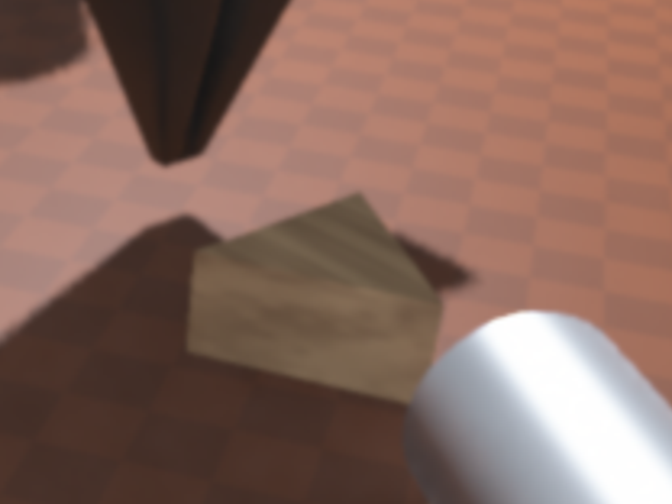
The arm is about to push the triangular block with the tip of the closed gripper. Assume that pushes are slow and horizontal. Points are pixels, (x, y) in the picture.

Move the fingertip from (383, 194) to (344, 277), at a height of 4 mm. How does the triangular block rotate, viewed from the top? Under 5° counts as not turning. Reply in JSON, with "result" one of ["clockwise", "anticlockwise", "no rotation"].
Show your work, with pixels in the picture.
In the picture, it goes mostly down.
The center of mass is at (325, 296). Projected to the push's height, it's at (321, 322).
The push's line passes through the center of mass.
Pushing down, through the center of mass, slides it with almost no turn.
Answer: {"result": "no rotation"}
